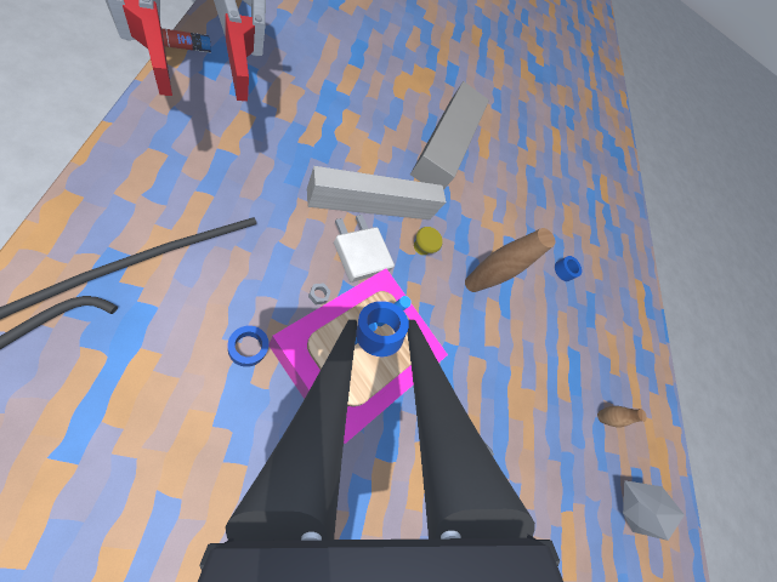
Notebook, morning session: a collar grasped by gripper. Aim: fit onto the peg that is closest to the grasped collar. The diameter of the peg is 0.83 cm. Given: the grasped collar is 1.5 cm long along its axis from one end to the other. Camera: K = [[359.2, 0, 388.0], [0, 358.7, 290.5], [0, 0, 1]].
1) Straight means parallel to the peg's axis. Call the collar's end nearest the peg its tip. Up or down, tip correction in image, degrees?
Up 17°

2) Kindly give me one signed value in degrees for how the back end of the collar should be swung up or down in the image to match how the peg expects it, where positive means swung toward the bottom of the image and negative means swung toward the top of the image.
+17°

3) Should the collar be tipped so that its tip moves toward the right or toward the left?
Its tip should move toward the left.

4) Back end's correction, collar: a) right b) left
a

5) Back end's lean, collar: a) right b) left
b

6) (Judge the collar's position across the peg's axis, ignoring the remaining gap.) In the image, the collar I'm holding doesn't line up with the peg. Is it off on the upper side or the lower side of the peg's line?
lower
